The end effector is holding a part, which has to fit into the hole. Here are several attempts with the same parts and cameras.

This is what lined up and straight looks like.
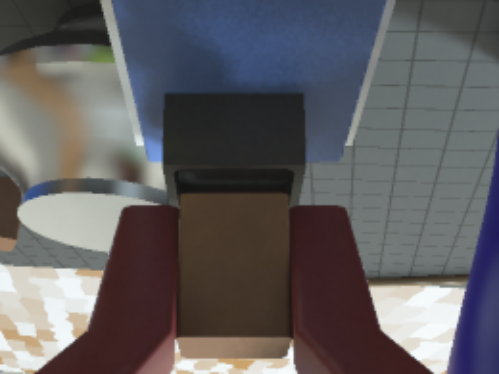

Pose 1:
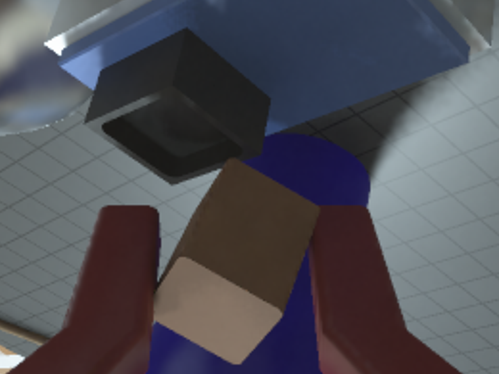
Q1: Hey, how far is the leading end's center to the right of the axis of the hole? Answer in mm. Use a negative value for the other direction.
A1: 16
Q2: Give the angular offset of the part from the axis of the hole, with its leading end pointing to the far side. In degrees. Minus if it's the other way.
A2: 15
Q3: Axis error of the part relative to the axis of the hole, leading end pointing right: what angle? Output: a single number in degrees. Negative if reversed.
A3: 11
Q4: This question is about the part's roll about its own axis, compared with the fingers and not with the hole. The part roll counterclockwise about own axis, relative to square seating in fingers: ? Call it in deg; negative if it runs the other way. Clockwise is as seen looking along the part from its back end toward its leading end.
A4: -24
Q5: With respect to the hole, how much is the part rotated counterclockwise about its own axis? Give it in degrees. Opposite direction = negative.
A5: 28

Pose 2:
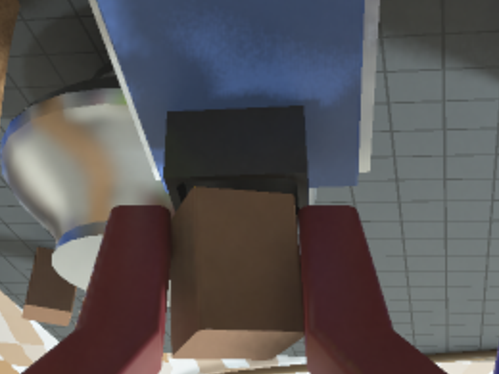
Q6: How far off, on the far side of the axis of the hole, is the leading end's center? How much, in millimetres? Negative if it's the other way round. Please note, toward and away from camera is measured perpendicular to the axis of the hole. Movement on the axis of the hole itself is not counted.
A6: -1
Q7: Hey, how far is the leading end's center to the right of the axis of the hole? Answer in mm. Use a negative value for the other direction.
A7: -2
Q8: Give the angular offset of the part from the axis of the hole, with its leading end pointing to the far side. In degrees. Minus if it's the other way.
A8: -4
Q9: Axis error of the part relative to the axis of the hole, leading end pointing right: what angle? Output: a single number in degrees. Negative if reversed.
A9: -4
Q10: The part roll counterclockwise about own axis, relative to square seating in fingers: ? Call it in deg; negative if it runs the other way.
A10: -18
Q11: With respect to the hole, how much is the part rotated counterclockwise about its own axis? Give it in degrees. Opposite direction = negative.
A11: -24

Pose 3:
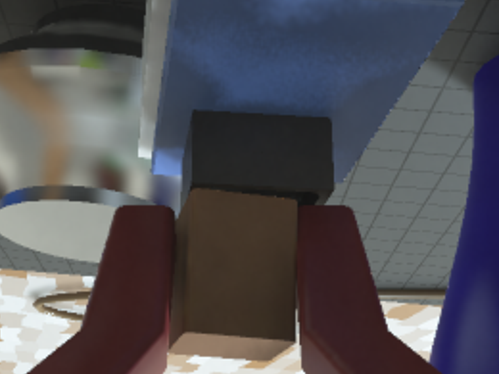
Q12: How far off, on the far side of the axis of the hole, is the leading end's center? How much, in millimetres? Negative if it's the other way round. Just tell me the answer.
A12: -1
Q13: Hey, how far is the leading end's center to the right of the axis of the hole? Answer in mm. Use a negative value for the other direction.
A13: -3
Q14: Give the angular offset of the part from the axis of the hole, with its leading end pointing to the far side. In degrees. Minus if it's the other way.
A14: 0
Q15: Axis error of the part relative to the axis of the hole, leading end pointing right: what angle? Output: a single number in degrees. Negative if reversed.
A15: 2
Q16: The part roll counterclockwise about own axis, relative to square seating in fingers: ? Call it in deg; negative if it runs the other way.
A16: -13
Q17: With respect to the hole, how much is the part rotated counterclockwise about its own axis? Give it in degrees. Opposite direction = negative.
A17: -5

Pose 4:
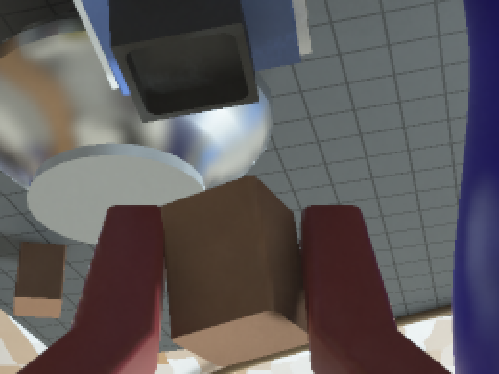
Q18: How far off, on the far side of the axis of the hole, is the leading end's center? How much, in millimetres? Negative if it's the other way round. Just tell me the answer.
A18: 4
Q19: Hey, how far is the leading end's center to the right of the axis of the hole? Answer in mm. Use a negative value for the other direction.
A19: 4
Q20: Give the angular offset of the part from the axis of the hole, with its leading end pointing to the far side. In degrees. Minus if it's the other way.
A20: -2
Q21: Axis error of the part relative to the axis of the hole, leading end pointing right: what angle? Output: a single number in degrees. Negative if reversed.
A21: 0
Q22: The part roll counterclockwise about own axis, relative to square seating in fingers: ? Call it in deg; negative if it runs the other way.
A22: 26
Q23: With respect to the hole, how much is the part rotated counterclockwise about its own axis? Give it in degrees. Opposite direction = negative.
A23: 18

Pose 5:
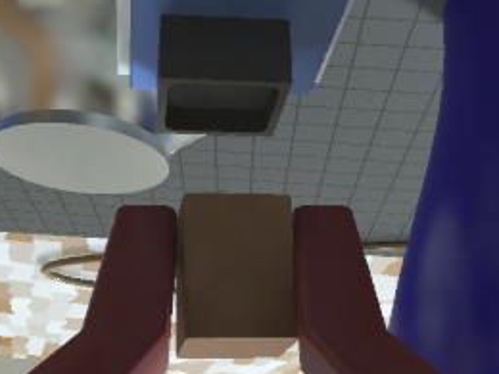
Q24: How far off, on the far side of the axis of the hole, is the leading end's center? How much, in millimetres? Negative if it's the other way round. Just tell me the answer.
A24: -5
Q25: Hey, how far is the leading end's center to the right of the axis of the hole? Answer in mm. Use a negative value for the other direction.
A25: 2
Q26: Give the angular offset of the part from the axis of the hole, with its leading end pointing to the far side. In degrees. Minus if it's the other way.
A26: 0
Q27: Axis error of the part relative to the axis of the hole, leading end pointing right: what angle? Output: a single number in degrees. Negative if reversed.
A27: -1
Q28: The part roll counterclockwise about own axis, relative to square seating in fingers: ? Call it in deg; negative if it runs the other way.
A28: -9
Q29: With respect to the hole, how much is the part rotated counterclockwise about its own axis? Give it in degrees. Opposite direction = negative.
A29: -2

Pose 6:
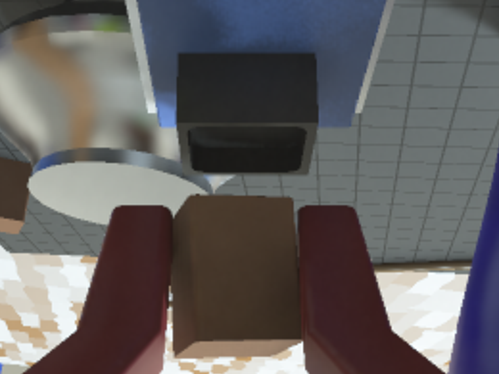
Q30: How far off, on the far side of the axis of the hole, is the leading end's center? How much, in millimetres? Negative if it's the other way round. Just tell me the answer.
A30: 1
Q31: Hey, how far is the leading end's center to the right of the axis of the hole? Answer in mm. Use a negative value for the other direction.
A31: -3
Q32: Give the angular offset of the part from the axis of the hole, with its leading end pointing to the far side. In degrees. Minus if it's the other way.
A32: -3
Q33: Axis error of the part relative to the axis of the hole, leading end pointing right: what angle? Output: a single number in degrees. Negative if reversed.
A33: -3
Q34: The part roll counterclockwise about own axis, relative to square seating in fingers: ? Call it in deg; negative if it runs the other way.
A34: -15
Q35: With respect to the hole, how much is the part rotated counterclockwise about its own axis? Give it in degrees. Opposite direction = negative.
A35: -15

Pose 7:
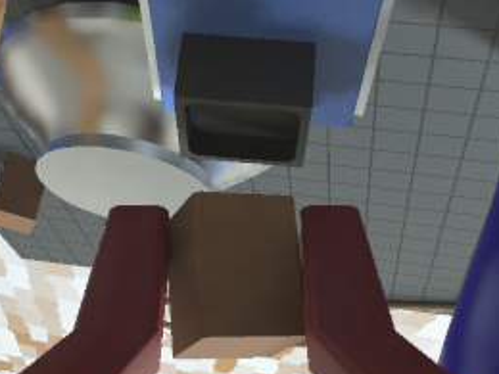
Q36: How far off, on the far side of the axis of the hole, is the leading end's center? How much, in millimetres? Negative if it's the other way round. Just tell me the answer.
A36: 0
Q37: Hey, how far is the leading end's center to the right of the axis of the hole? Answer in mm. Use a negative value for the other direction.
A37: -1
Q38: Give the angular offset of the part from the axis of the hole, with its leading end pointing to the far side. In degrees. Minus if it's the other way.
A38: -3
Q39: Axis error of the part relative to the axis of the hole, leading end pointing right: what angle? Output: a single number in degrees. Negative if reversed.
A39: -10
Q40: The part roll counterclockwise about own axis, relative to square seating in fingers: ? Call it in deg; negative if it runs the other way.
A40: -20
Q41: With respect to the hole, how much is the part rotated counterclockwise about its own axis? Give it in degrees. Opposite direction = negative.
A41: -20
